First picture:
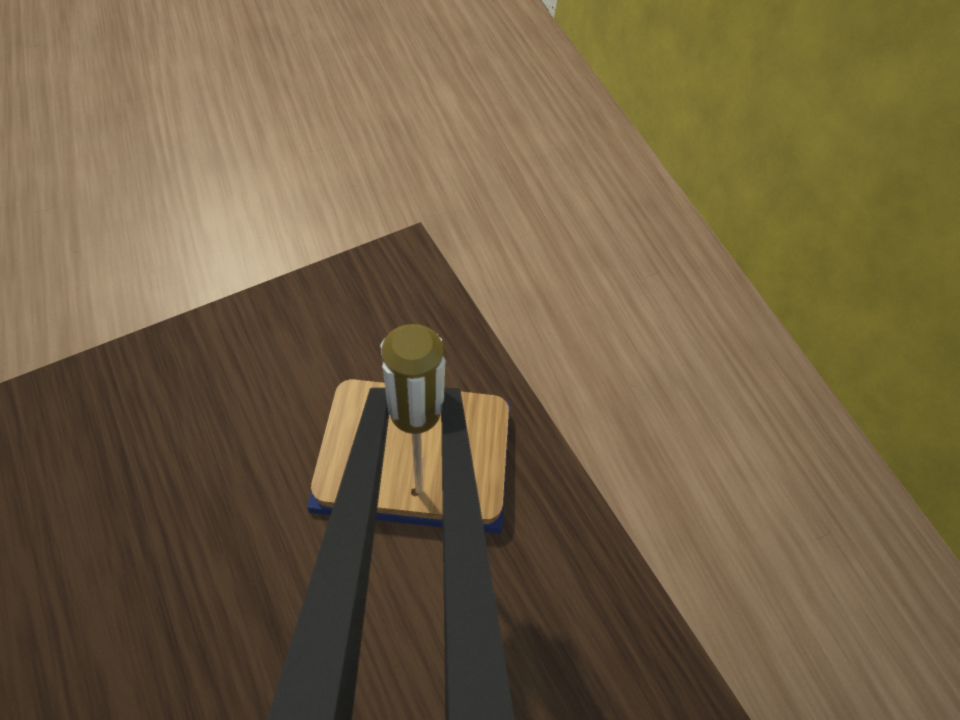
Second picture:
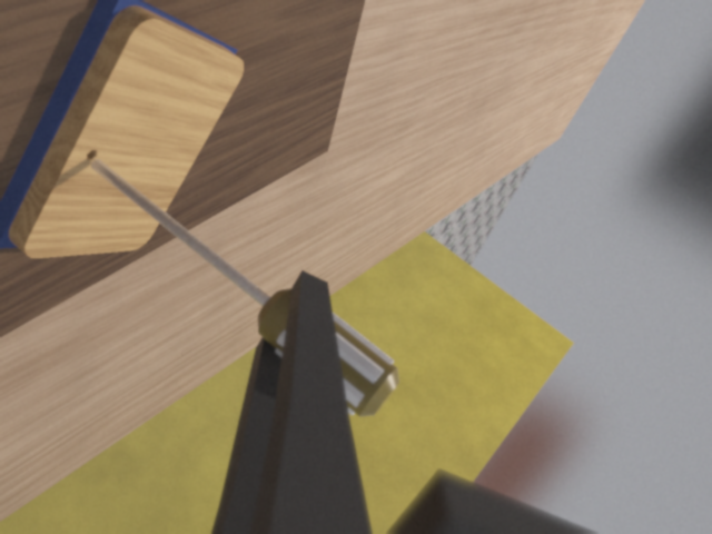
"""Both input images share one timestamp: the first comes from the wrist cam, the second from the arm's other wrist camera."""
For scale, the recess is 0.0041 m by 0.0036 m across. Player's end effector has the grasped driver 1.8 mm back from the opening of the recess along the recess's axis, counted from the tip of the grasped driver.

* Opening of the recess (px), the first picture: x=415, y=492
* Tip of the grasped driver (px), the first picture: x=419, y=490
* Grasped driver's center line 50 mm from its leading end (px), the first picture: x=416, y=444
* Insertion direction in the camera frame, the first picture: [-0.07, 0.54, 0.84]
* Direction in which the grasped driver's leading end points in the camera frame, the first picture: [-0.07, 0.54, 0.84]
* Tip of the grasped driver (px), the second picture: x=94, y=163
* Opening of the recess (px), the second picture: x=92, y=155
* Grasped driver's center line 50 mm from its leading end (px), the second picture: x=210, y=256
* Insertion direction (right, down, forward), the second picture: [-0.78, -0.59, 0.21]
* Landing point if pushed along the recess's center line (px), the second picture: x=91, y=160
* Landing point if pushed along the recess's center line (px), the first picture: x=419, y=491
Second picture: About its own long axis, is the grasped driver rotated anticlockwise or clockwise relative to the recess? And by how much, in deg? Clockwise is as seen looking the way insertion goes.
Hard to tell from this view: probably between 7 degrees clockwise and 22 degrees anticlockwise. I'd look again from closer, or from another side.
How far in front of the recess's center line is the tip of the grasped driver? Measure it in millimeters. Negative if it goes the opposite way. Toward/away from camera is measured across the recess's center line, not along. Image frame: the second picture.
-1
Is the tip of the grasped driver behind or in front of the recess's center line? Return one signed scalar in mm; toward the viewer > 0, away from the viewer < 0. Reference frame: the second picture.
-1
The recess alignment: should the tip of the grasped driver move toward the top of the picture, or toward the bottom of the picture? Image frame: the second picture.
Up
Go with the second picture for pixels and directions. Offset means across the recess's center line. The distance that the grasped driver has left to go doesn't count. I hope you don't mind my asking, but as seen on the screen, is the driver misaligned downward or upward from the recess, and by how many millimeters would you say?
Downward, 1 mm
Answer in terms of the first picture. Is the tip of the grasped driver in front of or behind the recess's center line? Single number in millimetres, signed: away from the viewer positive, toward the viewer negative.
0
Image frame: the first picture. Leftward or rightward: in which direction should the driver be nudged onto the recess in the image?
Leftward
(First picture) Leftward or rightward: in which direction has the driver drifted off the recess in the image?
Rightward
